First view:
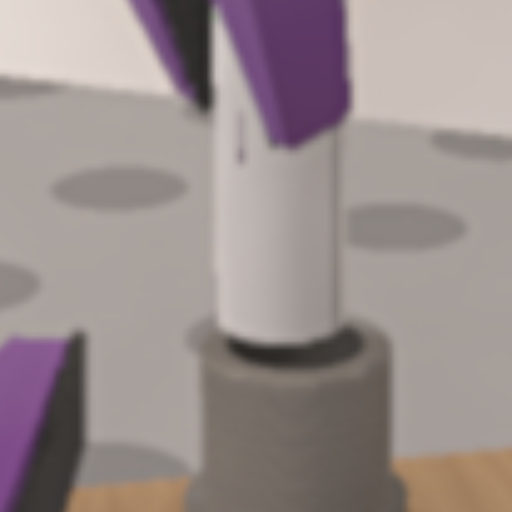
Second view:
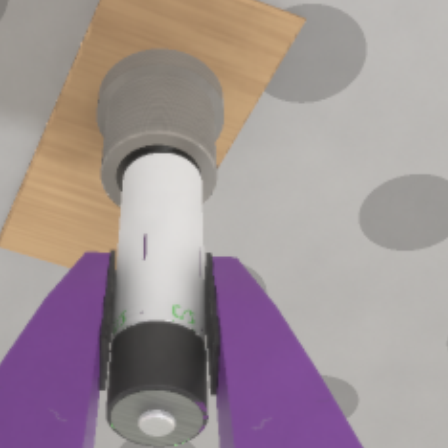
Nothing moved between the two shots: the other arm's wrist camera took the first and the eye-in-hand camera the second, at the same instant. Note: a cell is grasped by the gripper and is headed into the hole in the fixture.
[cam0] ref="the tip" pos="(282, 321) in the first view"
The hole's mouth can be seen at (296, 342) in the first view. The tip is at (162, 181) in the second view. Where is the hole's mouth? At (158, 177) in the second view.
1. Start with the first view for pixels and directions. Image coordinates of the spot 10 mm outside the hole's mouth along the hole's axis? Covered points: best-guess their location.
(295, 258)

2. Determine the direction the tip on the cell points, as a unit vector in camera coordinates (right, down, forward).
[0.00, 0.97, 0.25]

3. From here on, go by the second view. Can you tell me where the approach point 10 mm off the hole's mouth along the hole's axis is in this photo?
(157, 215)

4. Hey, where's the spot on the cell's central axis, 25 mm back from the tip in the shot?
(159, 284)

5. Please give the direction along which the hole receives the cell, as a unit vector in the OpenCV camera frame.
[0.04, -0.61, 0.79]

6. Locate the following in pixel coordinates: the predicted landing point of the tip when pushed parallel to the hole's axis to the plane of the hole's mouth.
(162, 172)

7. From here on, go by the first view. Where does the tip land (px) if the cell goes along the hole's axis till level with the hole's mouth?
(282, 343)

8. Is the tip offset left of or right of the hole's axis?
Left

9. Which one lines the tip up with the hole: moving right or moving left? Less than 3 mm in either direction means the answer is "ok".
ok
